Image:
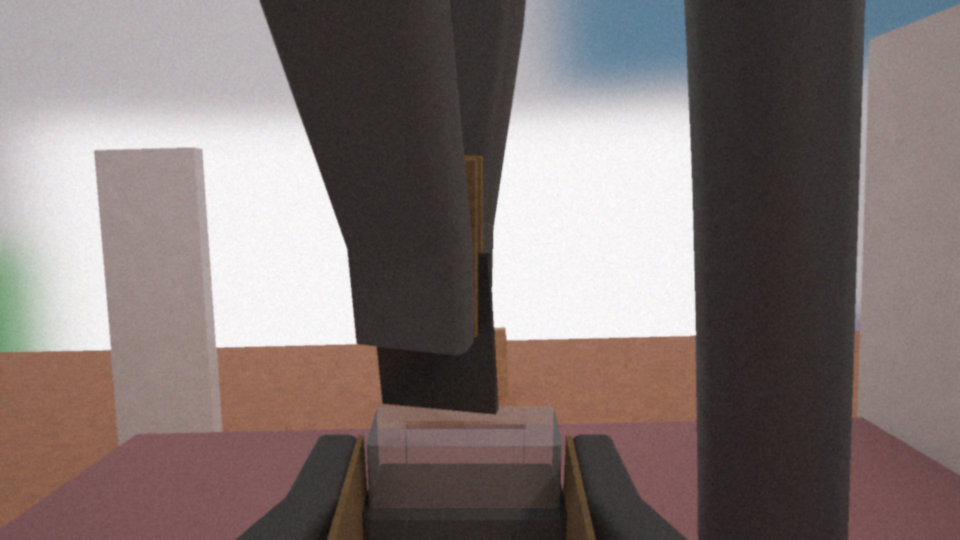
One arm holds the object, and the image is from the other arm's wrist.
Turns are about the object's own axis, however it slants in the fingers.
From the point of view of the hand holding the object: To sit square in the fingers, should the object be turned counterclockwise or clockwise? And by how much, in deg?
counterclockwise, 1.2°
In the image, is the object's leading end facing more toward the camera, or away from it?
away
